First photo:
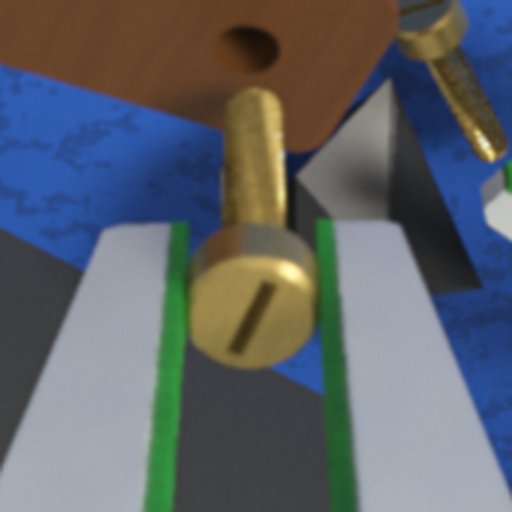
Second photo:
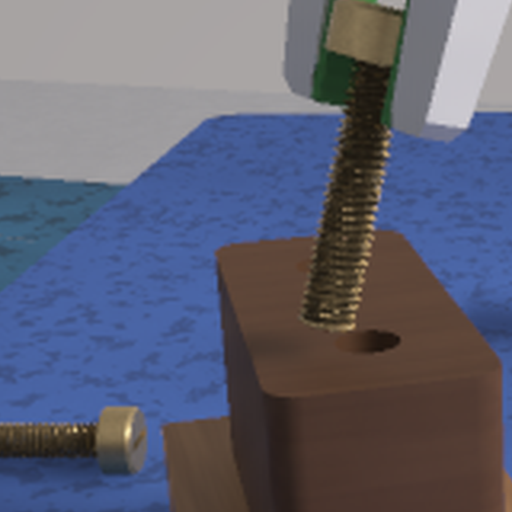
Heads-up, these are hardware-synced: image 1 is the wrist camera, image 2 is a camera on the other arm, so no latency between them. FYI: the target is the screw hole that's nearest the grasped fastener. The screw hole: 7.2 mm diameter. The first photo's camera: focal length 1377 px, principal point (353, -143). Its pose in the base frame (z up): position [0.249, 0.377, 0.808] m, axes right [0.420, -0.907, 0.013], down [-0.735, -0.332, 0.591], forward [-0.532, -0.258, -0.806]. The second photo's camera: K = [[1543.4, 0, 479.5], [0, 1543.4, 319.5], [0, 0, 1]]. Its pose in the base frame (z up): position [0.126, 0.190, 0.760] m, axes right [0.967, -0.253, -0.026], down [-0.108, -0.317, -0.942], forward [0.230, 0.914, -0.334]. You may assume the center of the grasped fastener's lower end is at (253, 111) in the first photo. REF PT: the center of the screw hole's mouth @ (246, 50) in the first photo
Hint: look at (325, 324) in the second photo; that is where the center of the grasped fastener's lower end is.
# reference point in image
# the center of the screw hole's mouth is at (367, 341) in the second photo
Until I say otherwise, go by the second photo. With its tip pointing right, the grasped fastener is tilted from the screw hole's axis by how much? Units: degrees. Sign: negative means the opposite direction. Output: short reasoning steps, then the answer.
Tip at (325, 324)
30 mm back along its center line: (385, 38)
If it were straight, that would be at (307, 35)
The difference has a component of 78.1 px right
At about 10.15 px/mm, that's 78.1 / 10.15 = 7.7 mm
Its rear end leans asin(7.7 / 30) = 15° that way, so its tip points left
Final answer: -15

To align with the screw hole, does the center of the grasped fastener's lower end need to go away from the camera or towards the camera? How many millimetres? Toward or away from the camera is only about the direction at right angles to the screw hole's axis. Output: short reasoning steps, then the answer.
The second photo: tip at (325, 324), screw hole at (367, 341)
The first photo: tip at (253, 111), screw hole at (246, 50)
Let g be the gap along the axis, d the offset away from the second photo's camera, and s the offset to the right in the second photo
s ≈ -4.3 mm
In the second photo it looks 2.0 mm out along the axis: 0.94 g + 0.34 d = 2.0
In the first photo it looks 1.2 mm across the axis (right is positive): -0.88 d + 0.47 s = 1.2
Solving: g = 3.5 mm, d = -3.7 mm
Final answer: away, 3.7 mm

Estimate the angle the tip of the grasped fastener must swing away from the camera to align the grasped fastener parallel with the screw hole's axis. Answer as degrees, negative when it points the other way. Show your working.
If it were straight, the grasped fastener would be seen about 71° from end-on
It's seen about 77° from end-on
Its rear end leans 77 - 71 = 6° away from the camera, so its tip points towards the camera
Final answer: +6
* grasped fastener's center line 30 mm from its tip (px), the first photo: (252, 294)
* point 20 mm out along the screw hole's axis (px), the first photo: (236, 200)
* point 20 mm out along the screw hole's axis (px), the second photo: (357, 159)
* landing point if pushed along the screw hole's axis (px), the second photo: (327, 356)
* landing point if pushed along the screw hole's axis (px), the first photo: (254, 87)
